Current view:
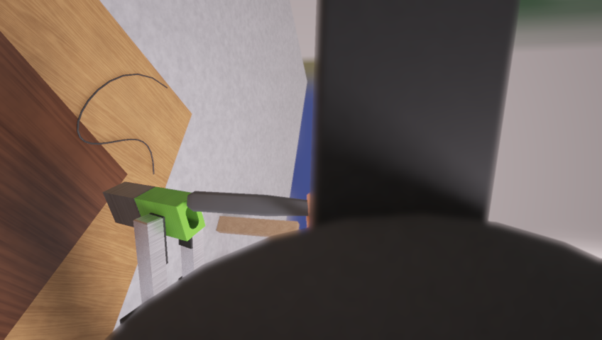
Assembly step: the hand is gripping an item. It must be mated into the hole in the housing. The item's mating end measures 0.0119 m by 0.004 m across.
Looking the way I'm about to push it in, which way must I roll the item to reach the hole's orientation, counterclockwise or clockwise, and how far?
Counterclockwise, 28°.
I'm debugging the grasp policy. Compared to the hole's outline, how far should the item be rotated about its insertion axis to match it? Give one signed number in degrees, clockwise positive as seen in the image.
-28°
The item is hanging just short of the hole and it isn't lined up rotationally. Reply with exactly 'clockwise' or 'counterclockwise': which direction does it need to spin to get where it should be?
counterclockwise
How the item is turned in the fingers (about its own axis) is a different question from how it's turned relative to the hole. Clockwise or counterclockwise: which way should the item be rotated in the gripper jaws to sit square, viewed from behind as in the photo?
Counterclockwise
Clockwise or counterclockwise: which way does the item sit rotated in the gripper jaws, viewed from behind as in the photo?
Clockwise
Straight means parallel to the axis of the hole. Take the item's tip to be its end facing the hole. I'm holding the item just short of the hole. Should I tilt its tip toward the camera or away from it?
Away from the camera.
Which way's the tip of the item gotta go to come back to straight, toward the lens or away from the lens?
Away
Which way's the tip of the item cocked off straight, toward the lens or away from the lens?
Toward
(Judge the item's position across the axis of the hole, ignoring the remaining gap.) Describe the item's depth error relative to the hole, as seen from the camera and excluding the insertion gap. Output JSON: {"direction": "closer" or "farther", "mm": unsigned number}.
{"direction": "closer", "mm": 9}
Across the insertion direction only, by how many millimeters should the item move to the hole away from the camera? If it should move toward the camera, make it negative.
+9 mm
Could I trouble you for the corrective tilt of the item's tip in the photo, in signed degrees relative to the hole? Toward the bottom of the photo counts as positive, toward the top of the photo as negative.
-7°
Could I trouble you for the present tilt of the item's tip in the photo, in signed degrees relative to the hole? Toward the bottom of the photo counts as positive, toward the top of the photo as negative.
+7°
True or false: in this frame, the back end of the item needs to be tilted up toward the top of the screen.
False
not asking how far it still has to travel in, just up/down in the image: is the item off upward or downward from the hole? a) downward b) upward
b
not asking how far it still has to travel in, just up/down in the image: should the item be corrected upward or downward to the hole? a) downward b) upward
a
